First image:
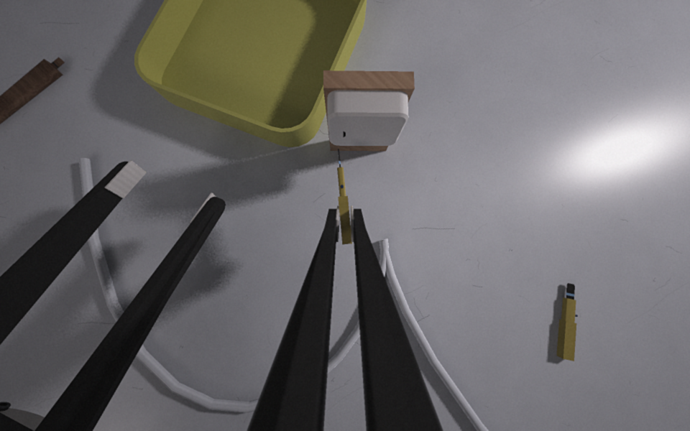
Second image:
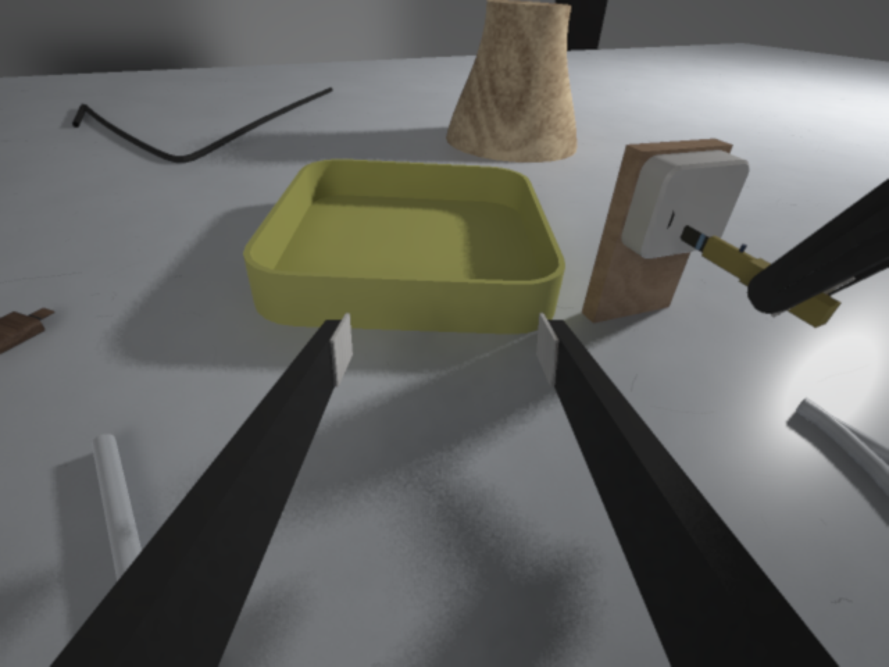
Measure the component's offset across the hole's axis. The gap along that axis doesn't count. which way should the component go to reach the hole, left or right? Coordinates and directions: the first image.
right
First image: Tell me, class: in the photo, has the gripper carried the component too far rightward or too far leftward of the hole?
It has carried it too far leftward.
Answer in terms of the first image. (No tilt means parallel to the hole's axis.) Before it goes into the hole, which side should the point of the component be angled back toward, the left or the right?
It should be angled back toward the right.
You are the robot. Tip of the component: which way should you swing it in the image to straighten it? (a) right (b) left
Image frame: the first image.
a
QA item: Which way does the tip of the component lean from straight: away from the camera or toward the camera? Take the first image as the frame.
The tip leans 3° toward the camera.
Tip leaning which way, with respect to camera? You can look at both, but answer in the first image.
Toward the camera.
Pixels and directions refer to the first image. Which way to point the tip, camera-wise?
Away from the camera.
